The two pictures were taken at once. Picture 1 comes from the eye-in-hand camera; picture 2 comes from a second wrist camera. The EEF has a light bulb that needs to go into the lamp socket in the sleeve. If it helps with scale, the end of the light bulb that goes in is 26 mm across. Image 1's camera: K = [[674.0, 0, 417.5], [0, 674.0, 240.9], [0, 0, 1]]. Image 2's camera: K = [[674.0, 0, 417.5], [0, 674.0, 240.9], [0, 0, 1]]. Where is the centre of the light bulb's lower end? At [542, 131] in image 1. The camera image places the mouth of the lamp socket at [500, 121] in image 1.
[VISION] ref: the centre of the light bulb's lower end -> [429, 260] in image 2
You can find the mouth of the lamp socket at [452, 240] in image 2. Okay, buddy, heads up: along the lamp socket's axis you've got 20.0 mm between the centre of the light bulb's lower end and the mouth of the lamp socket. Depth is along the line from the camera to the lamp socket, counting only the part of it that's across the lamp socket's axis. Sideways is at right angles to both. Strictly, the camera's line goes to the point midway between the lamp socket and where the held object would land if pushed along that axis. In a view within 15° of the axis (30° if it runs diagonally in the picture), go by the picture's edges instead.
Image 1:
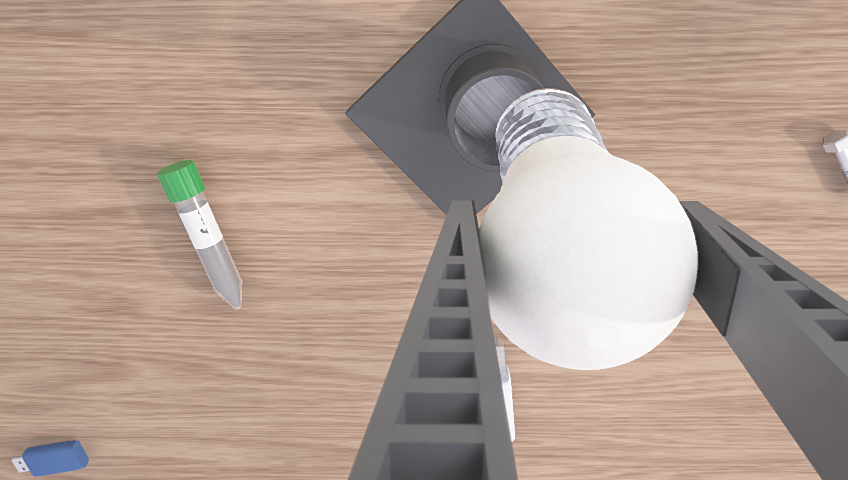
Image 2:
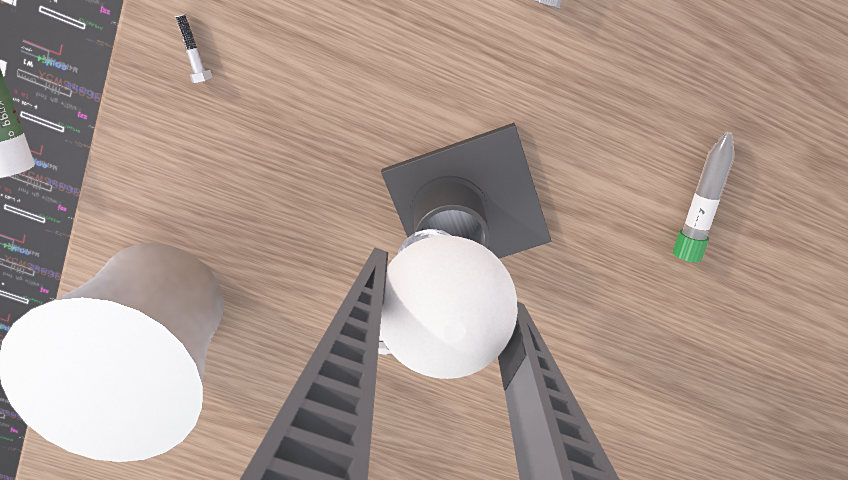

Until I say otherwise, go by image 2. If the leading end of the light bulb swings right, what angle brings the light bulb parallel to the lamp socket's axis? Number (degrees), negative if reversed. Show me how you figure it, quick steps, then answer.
Leading end at [429, 260]
50 mm back along its center line: [444, 302]
If it were straight, that would be at [432, 332]
The difference has a component of 14.6 px right
At about 3.23 px/mm, that's 14.6 / 3.23 = 4.5 mm
Its back end leans asin(4.5 / 50) = 5° that way, so its leading end points left
So: 5
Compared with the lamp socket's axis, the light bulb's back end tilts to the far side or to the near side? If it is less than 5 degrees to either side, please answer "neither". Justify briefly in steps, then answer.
Leading end at [429, 260]
50 mm back along its center line: [444, 302]
If it were straight, that would be at [432, 332]
The difference has a component of 27.2 px to the near side
At about 2.77 px/mm, that's 27.2 / 2.77 = 9.8 mm
Its back end leans asin(9.8 / 50) = 11° that way, so its leading end points to the far side
So: near side
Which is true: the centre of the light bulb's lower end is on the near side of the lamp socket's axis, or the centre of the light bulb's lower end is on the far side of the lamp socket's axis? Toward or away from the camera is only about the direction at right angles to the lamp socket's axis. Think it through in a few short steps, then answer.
Image 2: leading end at [429, 260], lamp socket at [452, 240]
Image 1: leading end at [542, 131], lamp socket at [500, 121]
Let g be the gap along the axis, d the offset away from image 2's camera, and s the offset to the right in image 2
s ≈ -9.4 mm
In image 2 it looks 6.7 mm out along the axis: 0.42 g + 0.9 d + 0.04 s = 6.7
In image 1 it looks 6.3 mm out along the axis: 0.28 g - 0.96 d + 0.09 s = 6.3
Solving: g = 20.2 mm, d = -1.6 mm
So: near side
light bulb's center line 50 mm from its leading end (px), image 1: [578, 249]
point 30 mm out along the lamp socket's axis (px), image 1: [512, 153]
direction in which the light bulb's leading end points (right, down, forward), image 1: [0.00, -0.61, 0.79]
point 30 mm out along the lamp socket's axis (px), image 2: [455, 275]
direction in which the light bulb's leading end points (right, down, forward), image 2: [-0.07, -0.23, 0.97]
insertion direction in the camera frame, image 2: [0.00, -0.42, 0.91]
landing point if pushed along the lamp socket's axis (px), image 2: [428, 238]
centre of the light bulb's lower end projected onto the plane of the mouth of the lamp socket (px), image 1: [532, 111]
